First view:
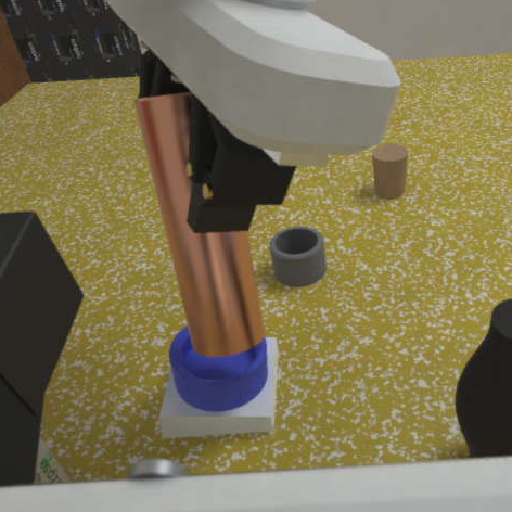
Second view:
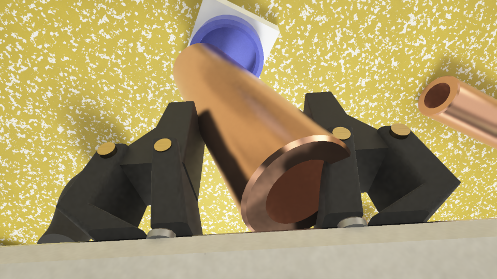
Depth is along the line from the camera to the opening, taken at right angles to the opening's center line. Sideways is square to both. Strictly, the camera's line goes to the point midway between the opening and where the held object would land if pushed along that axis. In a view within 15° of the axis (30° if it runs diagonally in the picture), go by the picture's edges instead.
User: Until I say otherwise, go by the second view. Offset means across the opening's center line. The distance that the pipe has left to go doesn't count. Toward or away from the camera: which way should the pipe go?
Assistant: Toward the camera
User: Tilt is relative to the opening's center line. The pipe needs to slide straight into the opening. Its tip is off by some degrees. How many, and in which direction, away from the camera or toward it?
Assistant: 8 degrees, away from the camera.
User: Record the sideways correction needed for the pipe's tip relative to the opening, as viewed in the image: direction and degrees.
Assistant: Right, 20°
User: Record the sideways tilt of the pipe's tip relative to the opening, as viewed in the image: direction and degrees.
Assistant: Left, 20°
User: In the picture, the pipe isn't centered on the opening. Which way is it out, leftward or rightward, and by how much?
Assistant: Leftward, 10.1 mm
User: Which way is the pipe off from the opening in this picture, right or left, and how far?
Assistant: Left, 10.1 mm
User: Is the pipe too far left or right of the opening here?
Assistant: left
